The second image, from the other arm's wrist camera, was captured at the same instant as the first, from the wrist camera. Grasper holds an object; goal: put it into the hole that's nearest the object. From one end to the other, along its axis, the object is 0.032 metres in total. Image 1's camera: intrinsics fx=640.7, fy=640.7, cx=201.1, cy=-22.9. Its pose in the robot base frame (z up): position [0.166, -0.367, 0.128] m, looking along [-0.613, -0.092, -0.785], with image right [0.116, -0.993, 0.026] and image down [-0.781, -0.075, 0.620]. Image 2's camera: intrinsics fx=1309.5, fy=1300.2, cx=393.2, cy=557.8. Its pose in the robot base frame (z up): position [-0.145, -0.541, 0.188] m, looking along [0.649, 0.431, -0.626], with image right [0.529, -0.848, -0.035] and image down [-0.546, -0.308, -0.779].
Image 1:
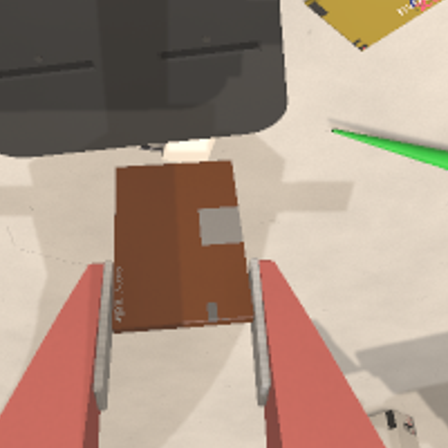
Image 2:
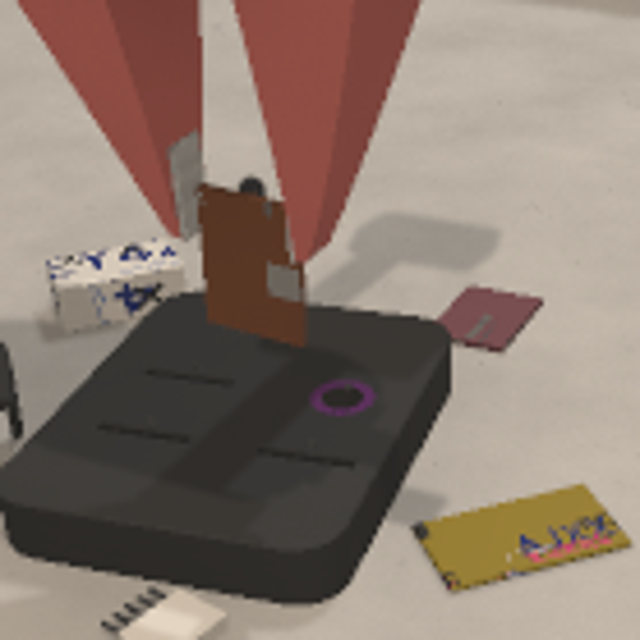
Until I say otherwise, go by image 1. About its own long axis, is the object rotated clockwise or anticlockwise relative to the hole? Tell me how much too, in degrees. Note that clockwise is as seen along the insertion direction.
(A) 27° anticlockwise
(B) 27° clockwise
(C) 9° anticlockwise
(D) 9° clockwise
D
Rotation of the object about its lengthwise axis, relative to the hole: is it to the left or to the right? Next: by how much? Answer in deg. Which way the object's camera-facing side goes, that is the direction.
9° right
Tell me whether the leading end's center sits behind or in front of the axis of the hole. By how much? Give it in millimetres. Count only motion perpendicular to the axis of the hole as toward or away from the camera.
1 mm behind
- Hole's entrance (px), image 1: (209, 52)
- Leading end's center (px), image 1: (174, 165)
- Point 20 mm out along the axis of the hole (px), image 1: (212, 116)
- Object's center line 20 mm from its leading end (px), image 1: (179, 257)
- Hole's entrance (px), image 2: (304, 456)
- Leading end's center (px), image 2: (256, 332)
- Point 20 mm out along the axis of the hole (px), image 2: (297, 382)
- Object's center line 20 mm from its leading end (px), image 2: (251, 249)
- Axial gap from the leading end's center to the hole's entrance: 32 mm
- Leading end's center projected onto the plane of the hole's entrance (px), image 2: (270, 451)
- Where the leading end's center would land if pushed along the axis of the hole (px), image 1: (175, 56)
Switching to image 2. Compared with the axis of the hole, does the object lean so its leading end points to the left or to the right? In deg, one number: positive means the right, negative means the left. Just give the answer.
-3
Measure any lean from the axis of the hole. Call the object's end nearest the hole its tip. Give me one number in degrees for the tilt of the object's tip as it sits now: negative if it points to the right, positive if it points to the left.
+3°
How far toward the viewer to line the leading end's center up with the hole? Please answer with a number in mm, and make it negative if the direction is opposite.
3
